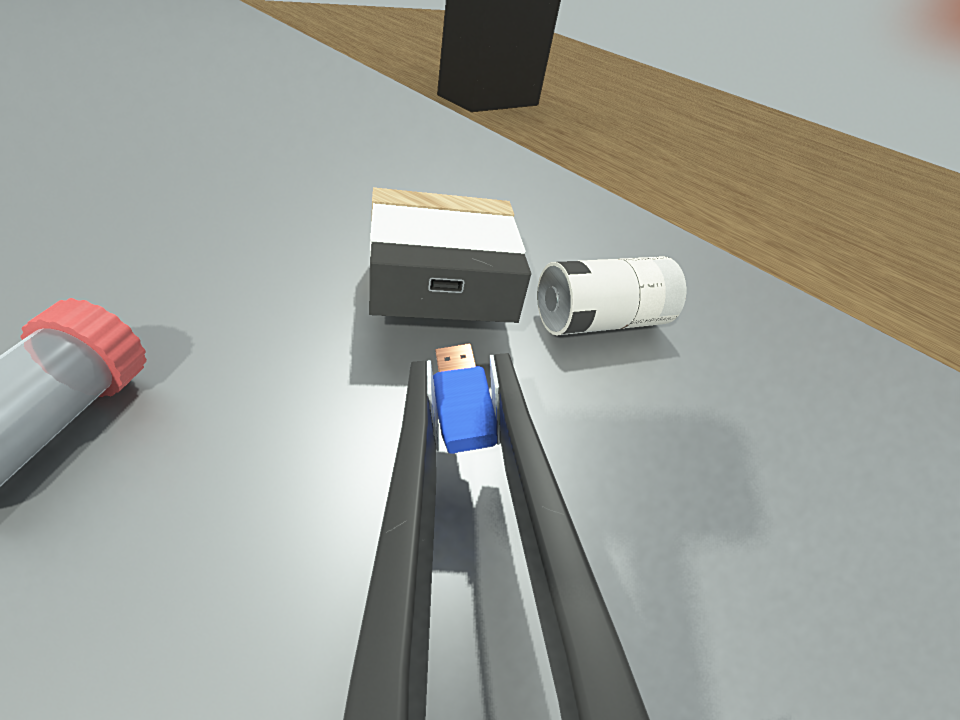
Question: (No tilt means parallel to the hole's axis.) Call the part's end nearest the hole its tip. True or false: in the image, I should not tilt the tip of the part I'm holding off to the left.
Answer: True
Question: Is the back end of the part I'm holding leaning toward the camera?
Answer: No.
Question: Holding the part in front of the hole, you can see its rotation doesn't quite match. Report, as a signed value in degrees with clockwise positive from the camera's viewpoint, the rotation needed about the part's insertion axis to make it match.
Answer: +11 degrees
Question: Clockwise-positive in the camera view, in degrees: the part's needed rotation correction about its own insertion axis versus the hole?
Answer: 11°
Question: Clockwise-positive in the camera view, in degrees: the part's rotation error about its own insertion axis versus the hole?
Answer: -11°
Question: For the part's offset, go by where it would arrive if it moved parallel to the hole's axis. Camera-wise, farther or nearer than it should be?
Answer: Farther
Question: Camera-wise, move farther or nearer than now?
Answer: Nearer
